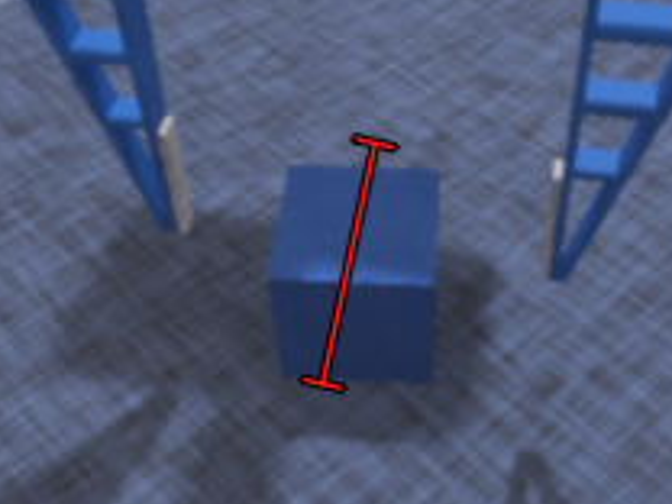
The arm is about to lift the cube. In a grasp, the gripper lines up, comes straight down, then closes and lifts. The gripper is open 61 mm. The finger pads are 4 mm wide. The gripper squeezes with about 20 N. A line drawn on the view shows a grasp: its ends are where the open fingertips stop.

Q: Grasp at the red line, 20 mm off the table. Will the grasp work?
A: Yes.
